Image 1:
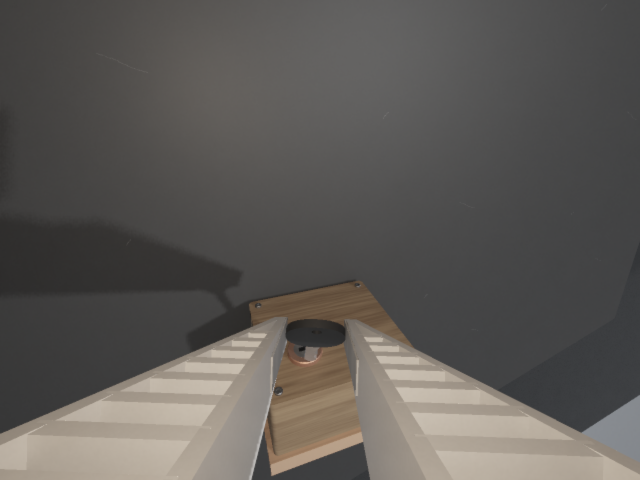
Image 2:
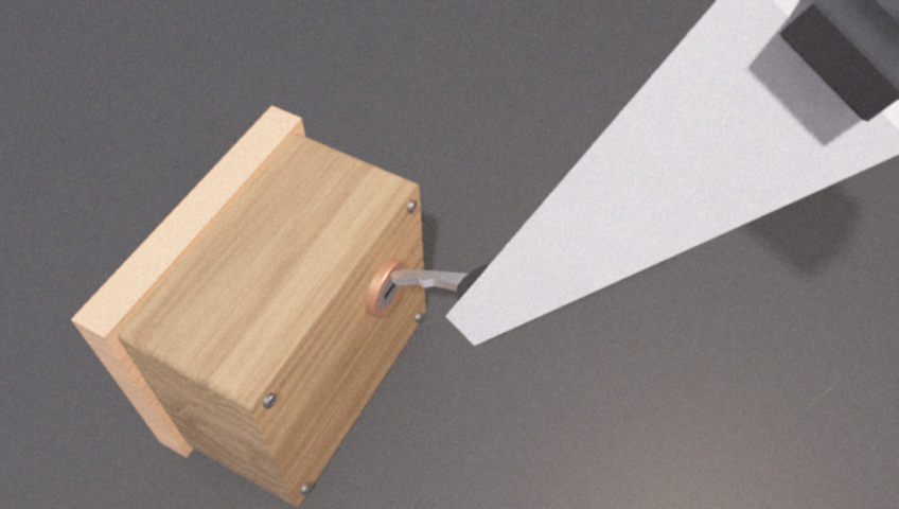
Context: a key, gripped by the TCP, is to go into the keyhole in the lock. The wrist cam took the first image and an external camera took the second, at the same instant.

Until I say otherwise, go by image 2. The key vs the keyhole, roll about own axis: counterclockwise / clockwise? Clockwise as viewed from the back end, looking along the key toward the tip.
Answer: clockwise

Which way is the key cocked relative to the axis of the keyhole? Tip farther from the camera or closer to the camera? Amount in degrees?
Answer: farther, 21 deg

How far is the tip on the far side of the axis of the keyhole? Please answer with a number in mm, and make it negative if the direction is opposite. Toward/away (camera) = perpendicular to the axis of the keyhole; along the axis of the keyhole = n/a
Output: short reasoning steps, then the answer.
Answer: Image 2: tip at [393, 276], keyhole at [390, 289]
Image 1: tip at [310, 358], keyhole at [304, 348]
Let g be the gap along the axis, d the offset away from image 2's camera, and s the offset downward in image 2
s ≈ -3.9 mm
In image 2 it looks -0.8 mm out along the axis: 0.95 g + 0.33 d = -0.8
In image 1 it looks 2.7 mm across the axis (right is positive): -0.7 d + 0.71 s = 2.7
Solving: g = 1.9 mm, d = -7.8 mm
=> -7.8

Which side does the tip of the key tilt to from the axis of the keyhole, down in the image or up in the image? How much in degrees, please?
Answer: down, 15 deg
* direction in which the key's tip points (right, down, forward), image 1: [-0.07, 0.60, 0.80]
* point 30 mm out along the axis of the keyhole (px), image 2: [479, 331]
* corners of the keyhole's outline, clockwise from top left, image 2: [395, 279], [396, 284], [384, 300], [384, 295]
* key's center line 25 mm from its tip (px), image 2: [465, 282]
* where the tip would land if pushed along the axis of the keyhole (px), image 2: [387, 274]
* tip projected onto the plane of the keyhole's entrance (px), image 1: [310, 361]
